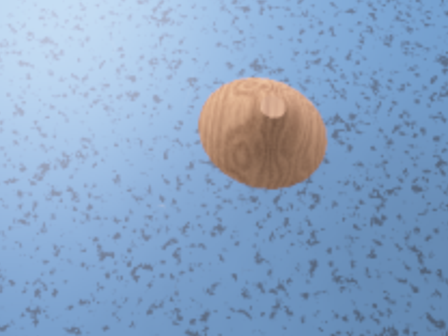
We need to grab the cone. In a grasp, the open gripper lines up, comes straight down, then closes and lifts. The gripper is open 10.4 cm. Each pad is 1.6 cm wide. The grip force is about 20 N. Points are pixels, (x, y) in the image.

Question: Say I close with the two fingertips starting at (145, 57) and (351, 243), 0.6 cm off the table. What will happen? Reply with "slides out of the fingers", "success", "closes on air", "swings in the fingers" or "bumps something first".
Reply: slides out of the fingers
